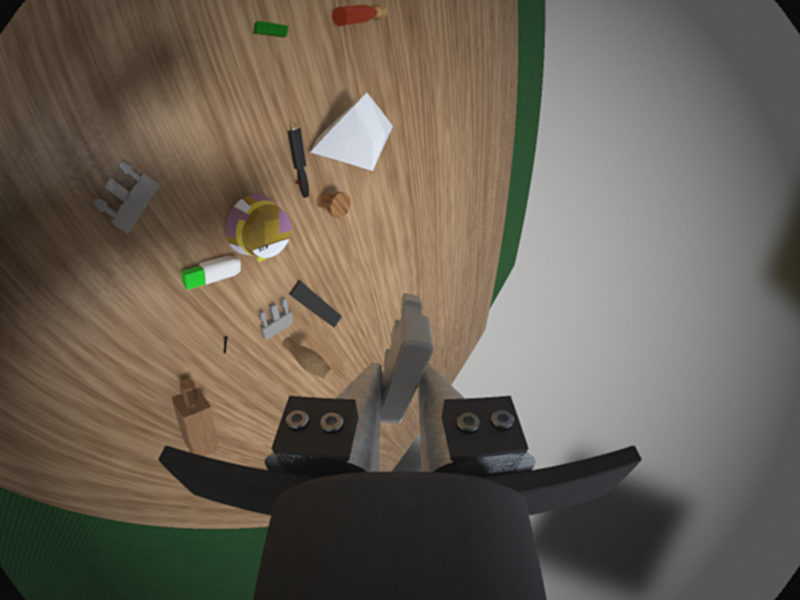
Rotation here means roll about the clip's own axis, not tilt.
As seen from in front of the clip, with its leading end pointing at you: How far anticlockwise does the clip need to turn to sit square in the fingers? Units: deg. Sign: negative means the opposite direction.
-15.0
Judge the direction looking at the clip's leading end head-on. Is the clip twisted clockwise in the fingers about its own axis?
no
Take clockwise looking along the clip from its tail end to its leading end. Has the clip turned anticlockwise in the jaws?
no
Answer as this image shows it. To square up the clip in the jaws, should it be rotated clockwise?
no
